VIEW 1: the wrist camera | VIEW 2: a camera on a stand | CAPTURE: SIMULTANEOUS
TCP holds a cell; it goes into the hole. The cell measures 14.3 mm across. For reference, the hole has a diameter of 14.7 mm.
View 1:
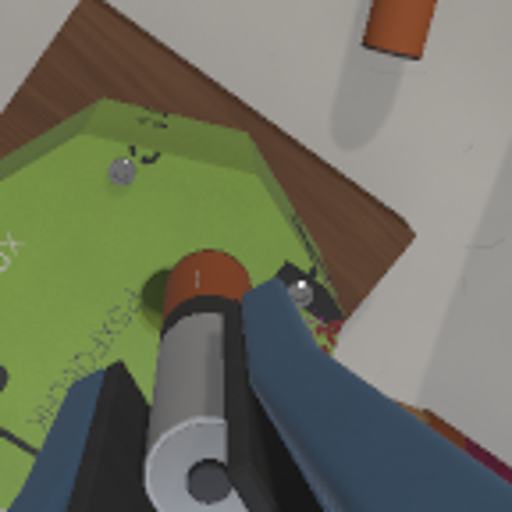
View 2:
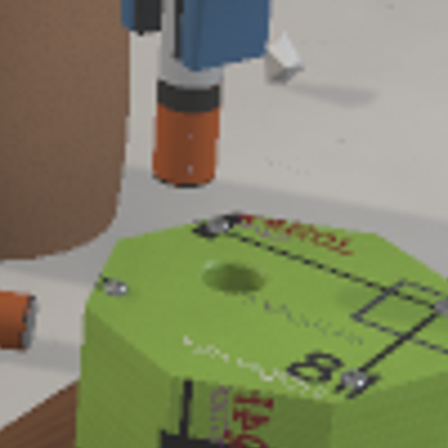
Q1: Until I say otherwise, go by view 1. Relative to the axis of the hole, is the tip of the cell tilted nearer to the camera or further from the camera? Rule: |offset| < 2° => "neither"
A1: neither
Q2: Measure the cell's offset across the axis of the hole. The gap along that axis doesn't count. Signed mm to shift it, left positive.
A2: 6 mm
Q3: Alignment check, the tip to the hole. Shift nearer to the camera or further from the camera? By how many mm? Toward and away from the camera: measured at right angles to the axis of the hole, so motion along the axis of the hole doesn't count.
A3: 13 mm further
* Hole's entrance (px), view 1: (176, 303)
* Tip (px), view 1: (208, 288)
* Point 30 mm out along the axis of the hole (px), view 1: (171, 384)
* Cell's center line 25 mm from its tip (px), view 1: (209, 362)
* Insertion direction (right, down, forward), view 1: [-0.02, -0.22, 0.97]
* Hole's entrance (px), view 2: (233, 276)
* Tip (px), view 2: (183, 175)
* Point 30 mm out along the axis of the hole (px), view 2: (245, 155)
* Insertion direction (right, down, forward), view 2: [-0.06, 0.93, 0.37]
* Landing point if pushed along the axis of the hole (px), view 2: (176, 261)
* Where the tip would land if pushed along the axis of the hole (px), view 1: (207, 241)
